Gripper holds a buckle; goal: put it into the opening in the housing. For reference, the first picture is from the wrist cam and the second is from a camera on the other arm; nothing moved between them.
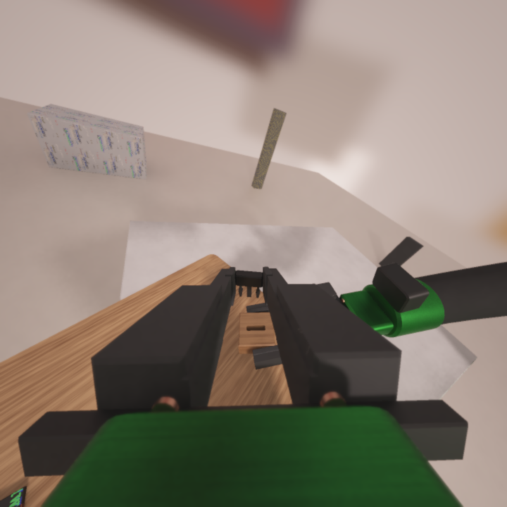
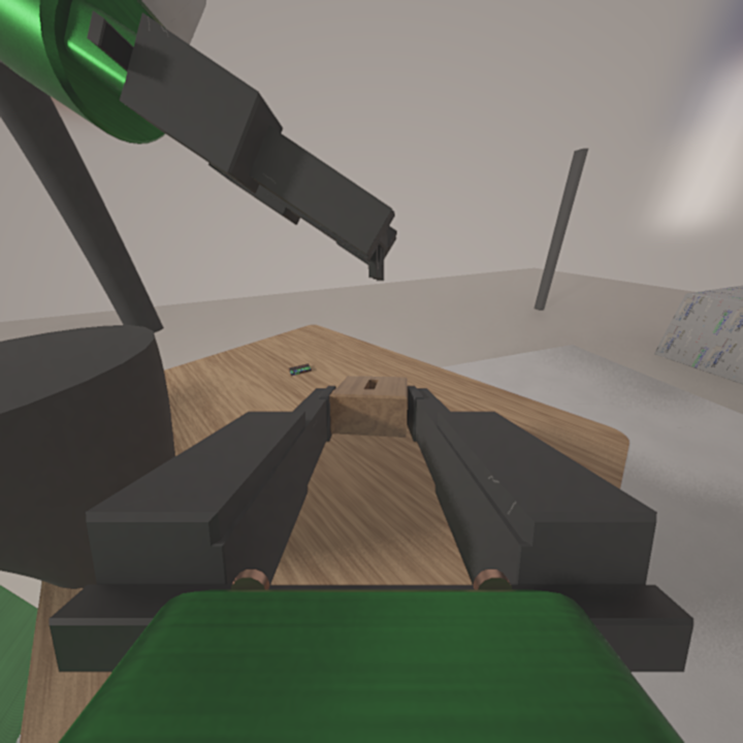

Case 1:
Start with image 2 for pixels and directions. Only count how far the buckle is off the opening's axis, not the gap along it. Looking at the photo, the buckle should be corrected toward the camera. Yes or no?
Yes

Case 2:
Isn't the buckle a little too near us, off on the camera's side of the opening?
No

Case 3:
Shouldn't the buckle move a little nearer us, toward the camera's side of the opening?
Yes

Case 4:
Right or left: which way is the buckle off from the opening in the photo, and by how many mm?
Right, 3.7 mm

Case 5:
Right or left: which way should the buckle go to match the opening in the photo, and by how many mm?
Left, 3.7 mm
